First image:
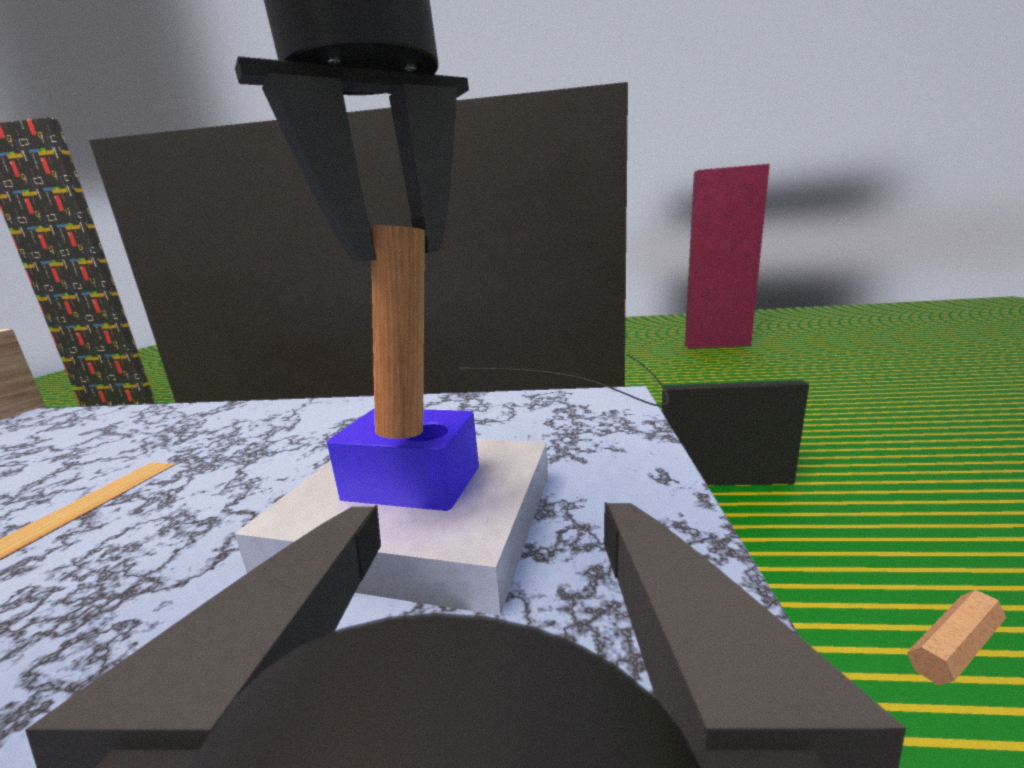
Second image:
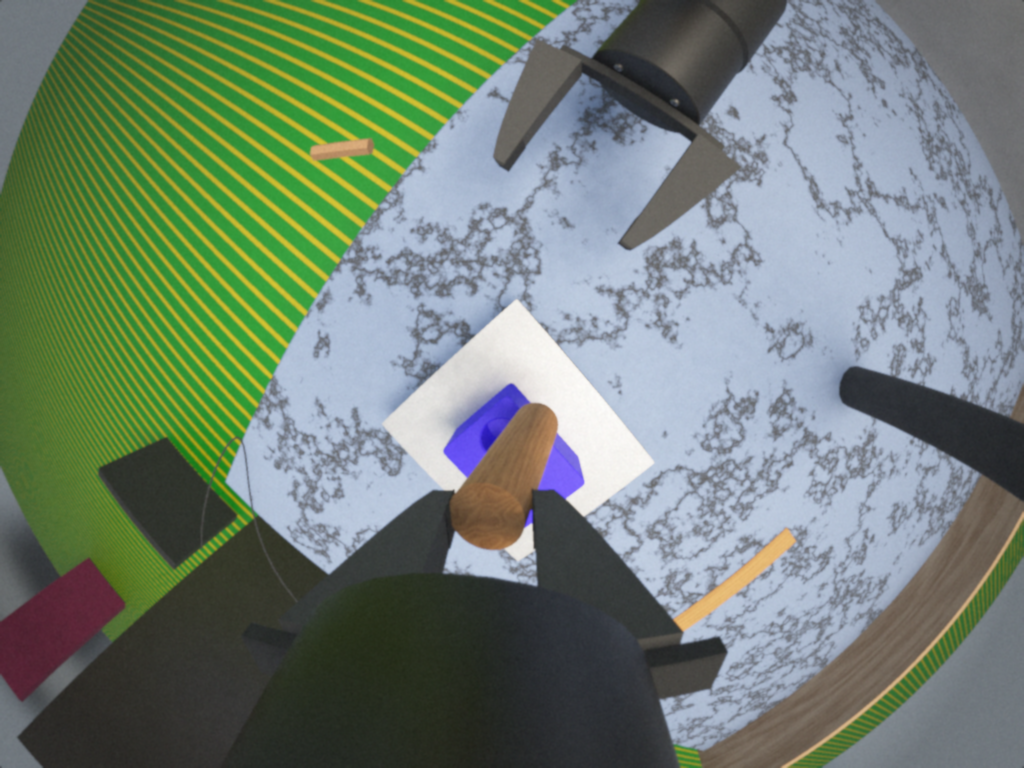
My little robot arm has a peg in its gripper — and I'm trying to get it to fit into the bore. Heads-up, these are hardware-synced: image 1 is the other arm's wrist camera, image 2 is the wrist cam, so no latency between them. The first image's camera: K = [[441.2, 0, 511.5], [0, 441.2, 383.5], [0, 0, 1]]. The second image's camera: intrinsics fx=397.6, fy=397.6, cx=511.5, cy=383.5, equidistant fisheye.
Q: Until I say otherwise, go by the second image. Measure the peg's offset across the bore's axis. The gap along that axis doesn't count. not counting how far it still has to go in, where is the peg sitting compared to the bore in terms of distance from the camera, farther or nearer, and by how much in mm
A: nearer, 17.0 mm

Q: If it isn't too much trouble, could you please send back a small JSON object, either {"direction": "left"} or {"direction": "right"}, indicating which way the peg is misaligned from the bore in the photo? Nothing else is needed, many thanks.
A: {"direction": "right"}

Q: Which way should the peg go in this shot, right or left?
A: It should go left.

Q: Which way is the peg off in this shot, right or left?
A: It's off to the right.

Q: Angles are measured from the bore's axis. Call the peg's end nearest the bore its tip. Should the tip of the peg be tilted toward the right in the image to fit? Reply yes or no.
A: no

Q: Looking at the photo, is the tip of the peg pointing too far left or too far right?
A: It's pointing too far right.
